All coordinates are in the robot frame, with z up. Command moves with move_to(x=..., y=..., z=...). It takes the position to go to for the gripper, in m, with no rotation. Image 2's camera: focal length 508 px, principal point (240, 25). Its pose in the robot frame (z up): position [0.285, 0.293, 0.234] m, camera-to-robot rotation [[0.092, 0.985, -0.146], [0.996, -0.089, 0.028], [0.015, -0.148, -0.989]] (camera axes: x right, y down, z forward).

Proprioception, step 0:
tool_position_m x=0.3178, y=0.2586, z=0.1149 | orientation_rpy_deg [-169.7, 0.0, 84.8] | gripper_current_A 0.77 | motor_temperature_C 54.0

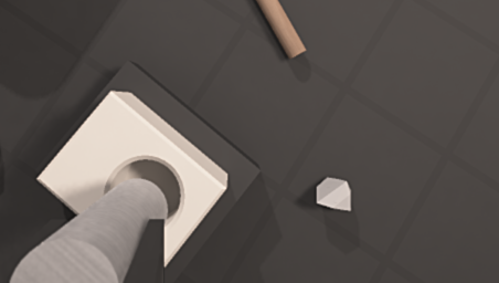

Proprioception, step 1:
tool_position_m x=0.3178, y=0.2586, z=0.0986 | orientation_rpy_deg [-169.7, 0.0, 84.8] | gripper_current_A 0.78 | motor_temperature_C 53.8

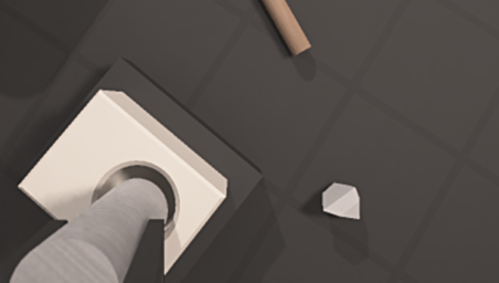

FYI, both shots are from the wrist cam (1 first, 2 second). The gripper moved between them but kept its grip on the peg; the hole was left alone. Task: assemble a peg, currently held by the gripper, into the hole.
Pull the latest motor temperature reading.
53.8 C
